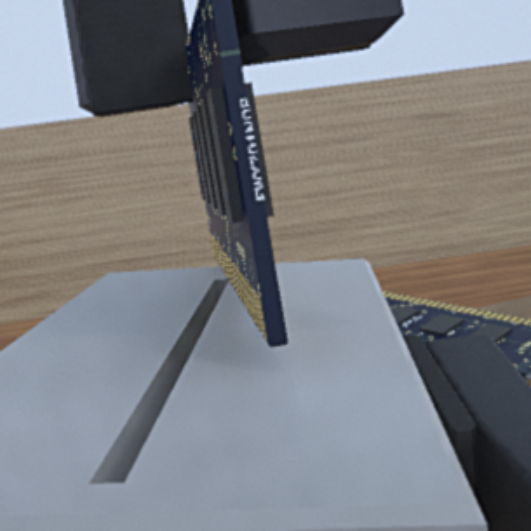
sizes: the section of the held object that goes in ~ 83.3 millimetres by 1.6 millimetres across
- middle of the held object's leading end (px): (239, 287)
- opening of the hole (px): (187, 340)
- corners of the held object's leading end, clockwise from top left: (214, 258), (224, 256), (285, 341), (266, 344)
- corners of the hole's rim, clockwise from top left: (213, 281), (229, 280), (128, 474), (93, 475)
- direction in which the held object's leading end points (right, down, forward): [0.16, 0.98, -0.06]
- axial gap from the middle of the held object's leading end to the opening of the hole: 1.1 mm
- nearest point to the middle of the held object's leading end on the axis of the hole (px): (186, 328)
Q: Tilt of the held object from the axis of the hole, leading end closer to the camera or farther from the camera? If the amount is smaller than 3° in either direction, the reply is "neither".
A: neither
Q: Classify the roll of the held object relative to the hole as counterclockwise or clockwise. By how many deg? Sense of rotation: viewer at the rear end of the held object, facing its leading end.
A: 8° counterclockwise
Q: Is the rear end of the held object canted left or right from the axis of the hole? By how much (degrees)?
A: 5° left
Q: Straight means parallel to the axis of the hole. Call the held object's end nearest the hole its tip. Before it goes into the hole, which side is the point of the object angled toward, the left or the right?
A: It's angled toward the right.
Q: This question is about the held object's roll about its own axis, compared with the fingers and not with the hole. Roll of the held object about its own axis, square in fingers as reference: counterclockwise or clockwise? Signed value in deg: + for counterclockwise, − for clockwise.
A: -17
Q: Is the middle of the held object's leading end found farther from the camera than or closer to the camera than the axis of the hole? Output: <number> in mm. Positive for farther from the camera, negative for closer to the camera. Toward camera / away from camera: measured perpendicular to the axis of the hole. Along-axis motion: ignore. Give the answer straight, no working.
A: 25.1
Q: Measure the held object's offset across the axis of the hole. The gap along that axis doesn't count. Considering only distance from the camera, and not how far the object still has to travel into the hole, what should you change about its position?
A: Move it closer to the camera
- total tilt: 5°
